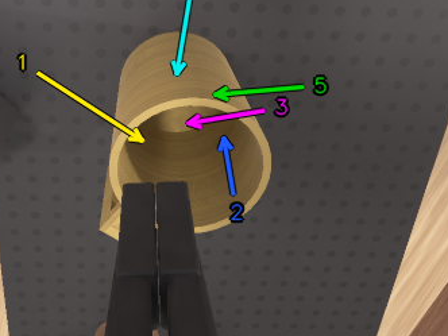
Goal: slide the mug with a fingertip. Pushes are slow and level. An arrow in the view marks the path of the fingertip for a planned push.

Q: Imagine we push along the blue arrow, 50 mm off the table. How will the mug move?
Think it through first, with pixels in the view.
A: The push goes from [233, 193] to [223, 138].
In the view, it goes mostly up.
The center of mass is at [173, 122]. Projected to the push's height, it's at [175, 134].
The push's line passes right of the center of mass.
Pushing up, right of the center of mass, turns it counterclockwise.
Answer: It slides, and turns counterclockwise by about 30° (seen from above).
